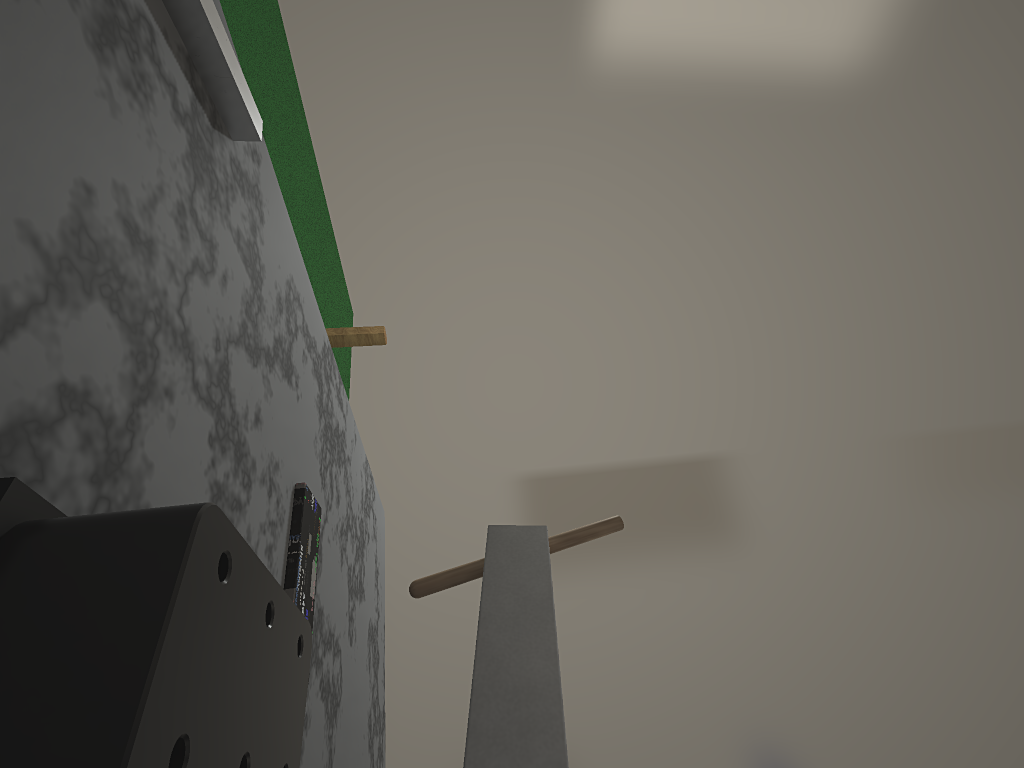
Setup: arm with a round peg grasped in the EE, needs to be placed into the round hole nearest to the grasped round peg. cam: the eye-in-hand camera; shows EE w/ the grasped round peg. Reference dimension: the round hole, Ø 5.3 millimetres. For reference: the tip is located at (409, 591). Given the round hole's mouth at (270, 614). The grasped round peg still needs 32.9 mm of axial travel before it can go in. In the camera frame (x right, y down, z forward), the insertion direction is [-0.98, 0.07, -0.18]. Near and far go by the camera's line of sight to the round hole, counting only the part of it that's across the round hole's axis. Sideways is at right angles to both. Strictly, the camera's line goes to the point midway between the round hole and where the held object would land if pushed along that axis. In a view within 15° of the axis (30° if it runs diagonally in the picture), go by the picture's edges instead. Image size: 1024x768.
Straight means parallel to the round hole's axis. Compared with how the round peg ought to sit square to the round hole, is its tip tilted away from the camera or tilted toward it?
Toward it
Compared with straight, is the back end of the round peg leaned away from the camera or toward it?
Away from the camera
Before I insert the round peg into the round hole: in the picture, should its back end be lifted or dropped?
Dropped
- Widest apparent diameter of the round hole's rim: 24 px
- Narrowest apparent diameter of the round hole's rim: 7 px
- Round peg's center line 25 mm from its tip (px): (499, 562)
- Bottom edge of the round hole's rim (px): (269, 626)
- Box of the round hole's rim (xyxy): [266, 602, 273, 626]
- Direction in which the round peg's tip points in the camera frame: [-0.91, 0.15, -0.39]
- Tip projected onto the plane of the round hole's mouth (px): (270, 611)
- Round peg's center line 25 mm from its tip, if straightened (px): (506, 577)
